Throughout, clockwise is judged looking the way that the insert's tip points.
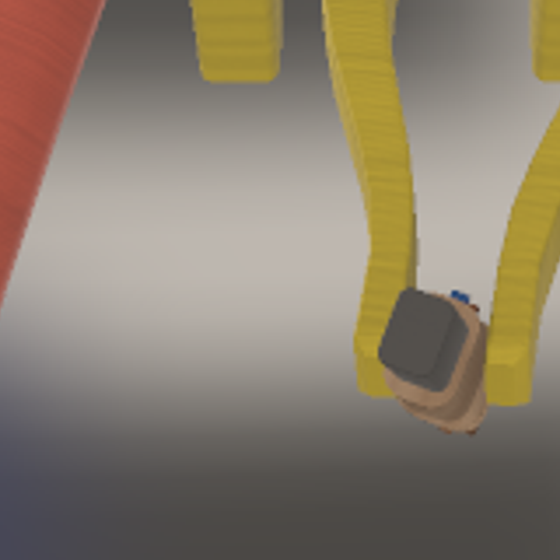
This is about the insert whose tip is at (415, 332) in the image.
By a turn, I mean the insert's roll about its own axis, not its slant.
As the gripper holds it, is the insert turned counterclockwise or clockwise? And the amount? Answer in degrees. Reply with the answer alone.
17° counterclockwise
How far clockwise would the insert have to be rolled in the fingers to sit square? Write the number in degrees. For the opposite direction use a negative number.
+17
